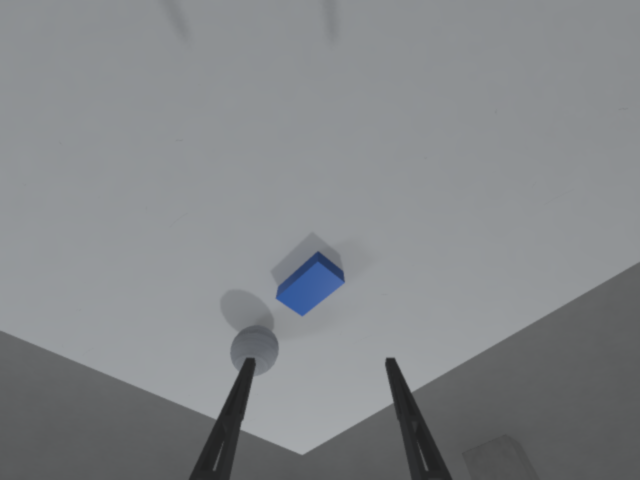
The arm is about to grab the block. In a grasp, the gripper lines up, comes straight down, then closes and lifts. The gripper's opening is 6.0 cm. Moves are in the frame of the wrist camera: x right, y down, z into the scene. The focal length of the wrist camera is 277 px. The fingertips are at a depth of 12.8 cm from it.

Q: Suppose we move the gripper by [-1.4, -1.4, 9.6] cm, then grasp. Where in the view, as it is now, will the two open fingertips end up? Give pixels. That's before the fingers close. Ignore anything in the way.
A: [266, 291] and [340, 291]

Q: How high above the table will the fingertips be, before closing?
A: 0.8 cm

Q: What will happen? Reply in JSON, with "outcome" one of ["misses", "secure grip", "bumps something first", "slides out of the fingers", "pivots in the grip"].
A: {"outcome": "secure grip"}
